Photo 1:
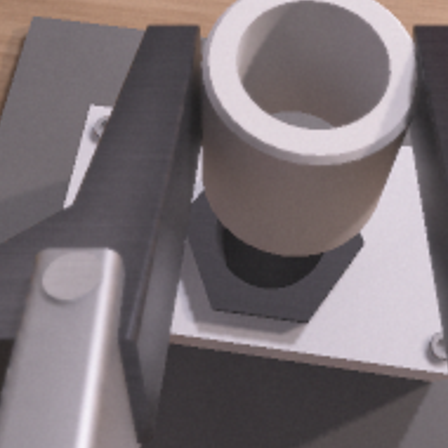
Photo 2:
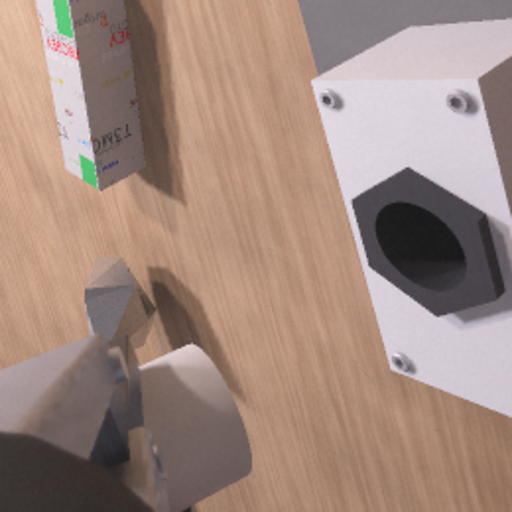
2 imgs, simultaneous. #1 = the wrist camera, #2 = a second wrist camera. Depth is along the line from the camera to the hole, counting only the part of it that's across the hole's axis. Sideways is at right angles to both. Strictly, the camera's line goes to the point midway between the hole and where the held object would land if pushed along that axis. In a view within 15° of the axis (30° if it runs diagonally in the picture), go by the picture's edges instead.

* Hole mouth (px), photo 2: (418, 246)
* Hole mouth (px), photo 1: (272, 229)

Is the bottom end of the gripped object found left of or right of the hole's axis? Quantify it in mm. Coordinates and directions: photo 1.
6.1 mm right

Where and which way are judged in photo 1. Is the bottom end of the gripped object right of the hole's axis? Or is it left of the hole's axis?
Right
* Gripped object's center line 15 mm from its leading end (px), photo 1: (304, 111)

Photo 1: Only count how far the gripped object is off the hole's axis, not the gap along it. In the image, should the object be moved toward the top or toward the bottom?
Top

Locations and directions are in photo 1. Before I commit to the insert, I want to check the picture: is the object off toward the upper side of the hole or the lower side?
It's off toward the lower side in the picture.
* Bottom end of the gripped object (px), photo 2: (215, 407)
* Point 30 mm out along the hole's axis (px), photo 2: (351, 303)
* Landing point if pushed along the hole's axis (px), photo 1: (298, 258)
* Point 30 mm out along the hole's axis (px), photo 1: (266, 201)
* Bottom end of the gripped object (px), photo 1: (293, 167)
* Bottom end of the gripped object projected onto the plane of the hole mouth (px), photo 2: (431, 226)

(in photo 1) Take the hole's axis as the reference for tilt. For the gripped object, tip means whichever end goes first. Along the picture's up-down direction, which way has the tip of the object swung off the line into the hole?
Downward

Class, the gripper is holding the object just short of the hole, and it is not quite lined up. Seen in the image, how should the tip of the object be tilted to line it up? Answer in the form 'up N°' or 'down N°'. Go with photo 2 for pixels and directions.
up 12°
